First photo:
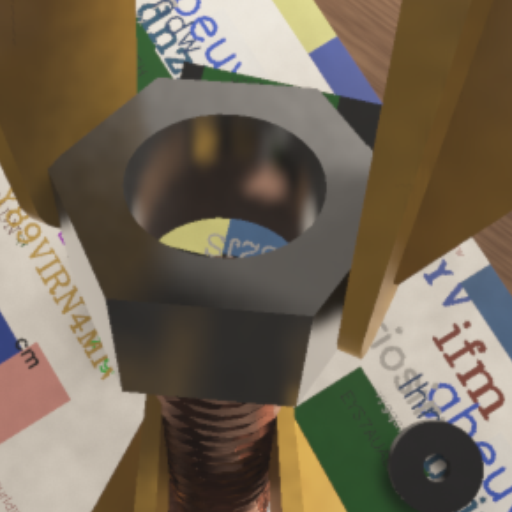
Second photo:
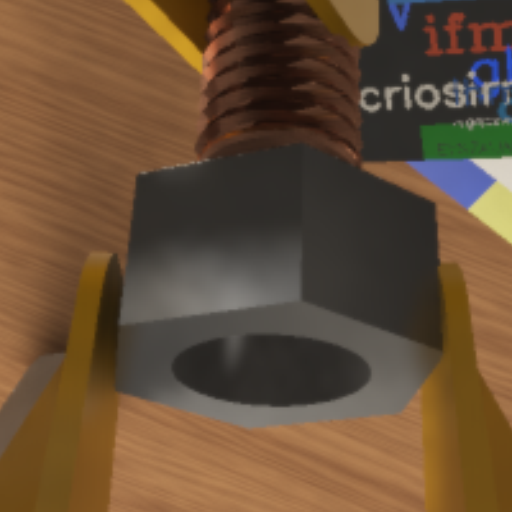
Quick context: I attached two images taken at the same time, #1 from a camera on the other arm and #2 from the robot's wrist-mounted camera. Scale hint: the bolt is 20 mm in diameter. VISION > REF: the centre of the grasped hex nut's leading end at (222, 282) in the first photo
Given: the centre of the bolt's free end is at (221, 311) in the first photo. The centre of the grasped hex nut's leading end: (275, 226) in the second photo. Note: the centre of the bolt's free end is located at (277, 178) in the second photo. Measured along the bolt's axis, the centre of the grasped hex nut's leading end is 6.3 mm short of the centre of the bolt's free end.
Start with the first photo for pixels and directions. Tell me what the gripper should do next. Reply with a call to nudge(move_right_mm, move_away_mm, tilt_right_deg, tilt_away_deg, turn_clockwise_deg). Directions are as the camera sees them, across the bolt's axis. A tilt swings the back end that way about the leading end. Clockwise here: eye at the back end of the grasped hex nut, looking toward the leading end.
nudge(-0.1, 0.1, 0, 0, 0)

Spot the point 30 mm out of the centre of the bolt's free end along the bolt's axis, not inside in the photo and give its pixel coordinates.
(224, 128)

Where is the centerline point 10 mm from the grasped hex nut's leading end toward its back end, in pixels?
(223, 226)

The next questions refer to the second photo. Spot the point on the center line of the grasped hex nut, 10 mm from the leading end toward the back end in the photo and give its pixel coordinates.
(273, 309)

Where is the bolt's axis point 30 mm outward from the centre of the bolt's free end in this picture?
(271, 438)

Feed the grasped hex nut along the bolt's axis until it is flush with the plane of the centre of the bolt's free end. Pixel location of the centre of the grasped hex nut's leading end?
(276, 178)

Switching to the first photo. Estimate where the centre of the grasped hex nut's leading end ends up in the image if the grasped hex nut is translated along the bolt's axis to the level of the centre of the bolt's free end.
(221, 312)
